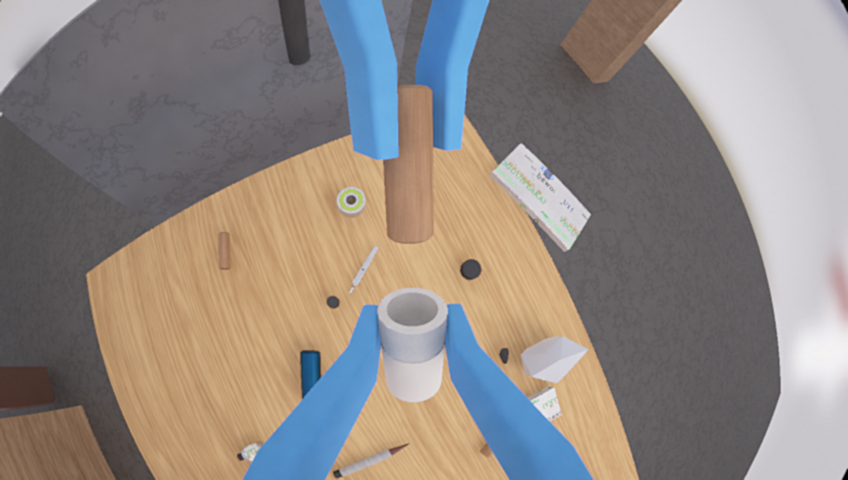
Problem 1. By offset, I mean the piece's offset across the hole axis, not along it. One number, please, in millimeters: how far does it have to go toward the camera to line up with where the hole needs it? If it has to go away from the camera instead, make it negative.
+4.9 mm

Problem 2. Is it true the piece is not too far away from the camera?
No

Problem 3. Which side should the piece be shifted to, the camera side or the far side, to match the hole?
The camera side, 4.9 mm.

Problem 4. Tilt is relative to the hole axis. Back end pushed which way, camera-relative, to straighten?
Toward the camera.

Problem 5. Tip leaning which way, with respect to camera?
Toward the camera.

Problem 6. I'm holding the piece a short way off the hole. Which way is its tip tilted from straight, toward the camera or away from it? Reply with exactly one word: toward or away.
toward
